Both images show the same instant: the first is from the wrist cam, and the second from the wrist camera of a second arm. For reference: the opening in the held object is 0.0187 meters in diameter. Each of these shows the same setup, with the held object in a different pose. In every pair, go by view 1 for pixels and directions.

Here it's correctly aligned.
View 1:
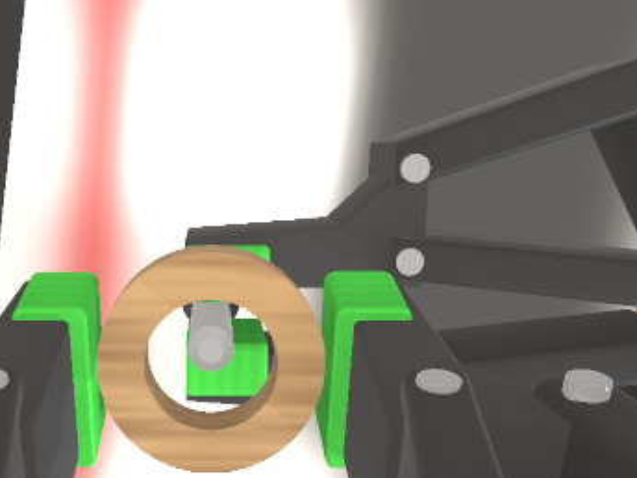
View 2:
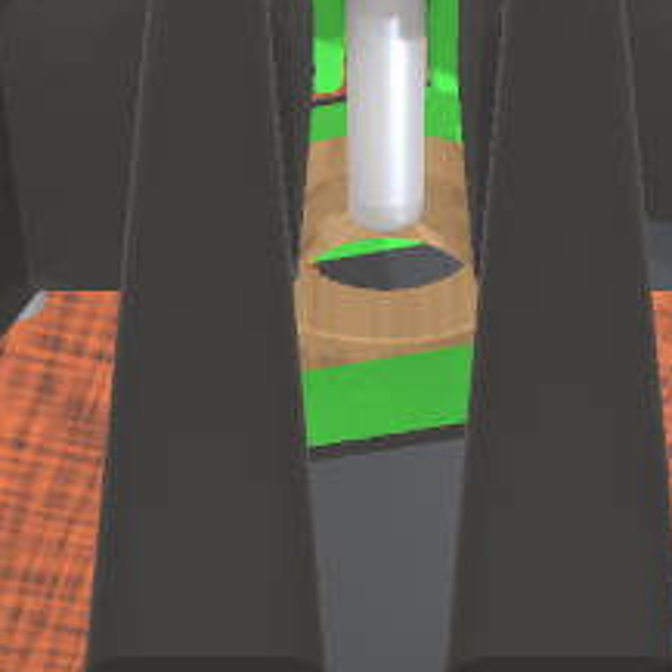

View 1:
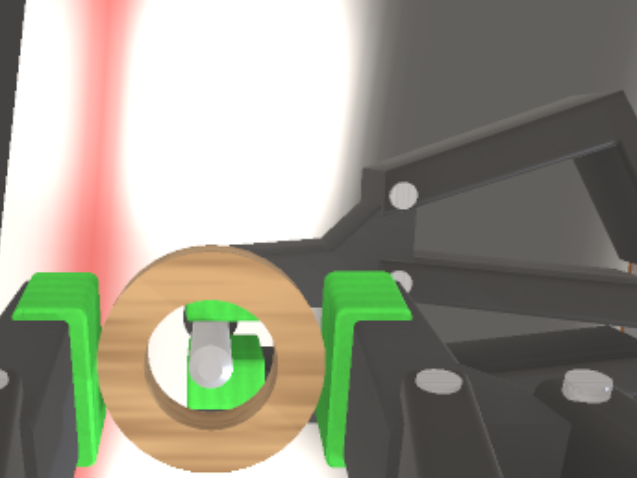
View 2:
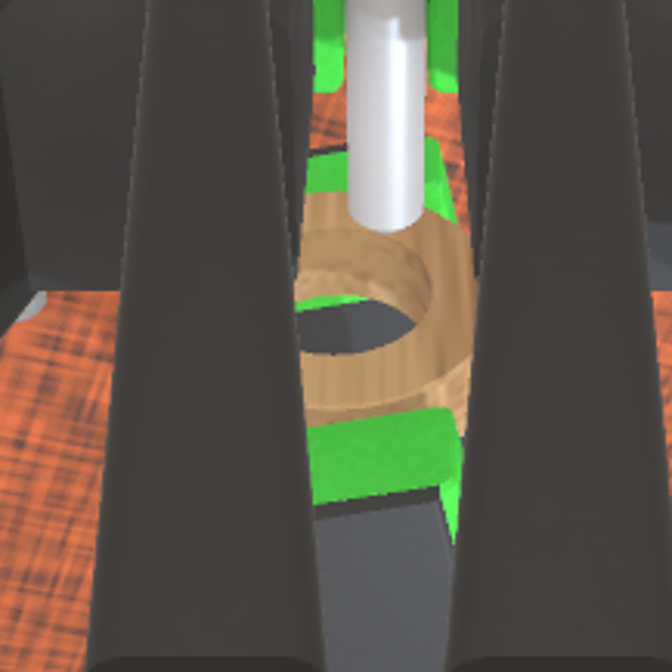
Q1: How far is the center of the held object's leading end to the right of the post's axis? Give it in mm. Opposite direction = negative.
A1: 0
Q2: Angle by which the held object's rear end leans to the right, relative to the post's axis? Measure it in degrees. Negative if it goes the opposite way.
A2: 0.0
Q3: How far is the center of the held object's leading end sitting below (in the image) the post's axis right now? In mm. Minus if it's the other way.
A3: -5
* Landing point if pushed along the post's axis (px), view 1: [210, 340]
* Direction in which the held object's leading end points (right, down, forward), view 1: [0.03, -0.27, 0.96]
